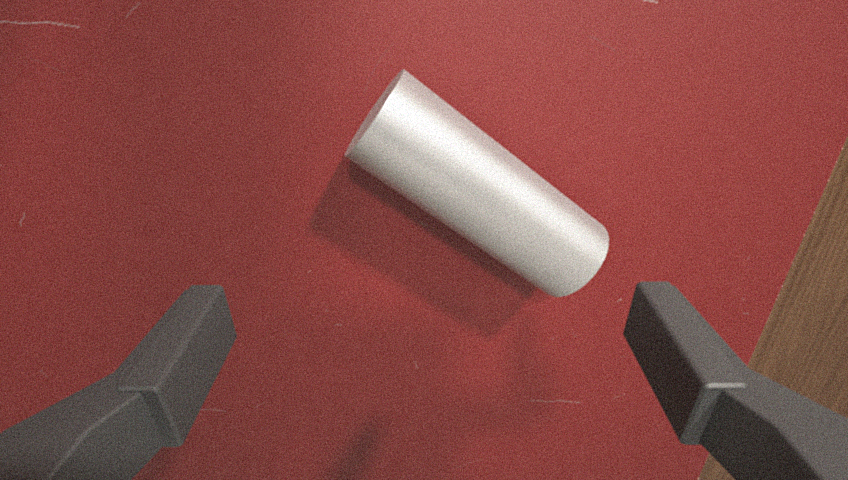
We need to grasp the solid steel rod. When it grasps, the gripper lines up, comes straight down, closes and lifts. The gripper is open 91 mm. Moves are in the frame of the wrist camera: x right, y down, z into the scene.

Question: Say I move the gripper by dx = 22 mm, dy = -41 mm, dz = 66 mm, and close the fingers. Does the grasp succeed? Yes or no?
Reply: No

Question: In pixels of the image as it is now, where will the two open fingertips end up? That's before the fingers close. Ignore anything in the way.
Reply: (362, 174) and (608, 172)

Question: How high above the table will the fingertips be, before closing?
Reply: 23 mm
